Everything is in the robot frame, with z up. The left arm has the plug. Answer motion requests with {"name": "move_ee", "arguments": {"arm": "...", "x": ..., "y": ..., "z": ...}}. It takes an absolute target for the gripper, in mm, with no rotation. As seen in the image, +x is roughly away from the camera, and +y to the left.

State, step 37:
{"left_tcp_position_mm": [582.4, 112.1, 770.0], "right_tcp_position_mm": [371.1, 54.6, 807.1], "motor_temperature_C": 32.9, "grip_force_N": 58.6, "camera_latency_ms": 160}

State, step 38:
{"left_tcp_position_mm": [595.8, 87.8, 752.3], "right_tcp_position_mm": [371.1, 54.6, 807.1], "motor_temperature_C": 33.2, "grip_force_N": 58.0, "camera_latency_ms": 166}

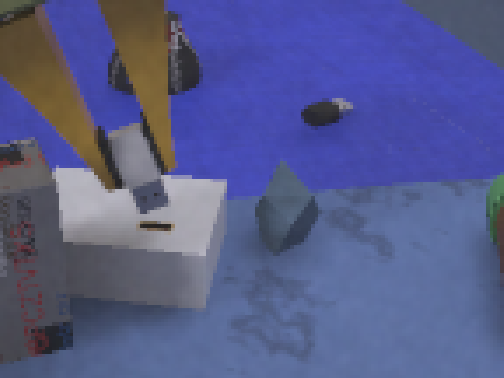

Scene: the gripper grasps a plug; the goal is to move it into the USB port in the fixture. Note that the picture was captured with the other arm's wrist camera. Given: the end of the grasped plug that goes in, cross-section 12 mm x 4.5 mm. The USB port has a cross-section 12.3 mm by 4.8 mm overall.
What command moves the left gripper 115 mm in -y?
{"name": "move_ee", "arguments": {"arm": "left", "x": 595.8, "y": -27.2, "z": 752.3}}
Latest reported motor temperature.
33.2 C
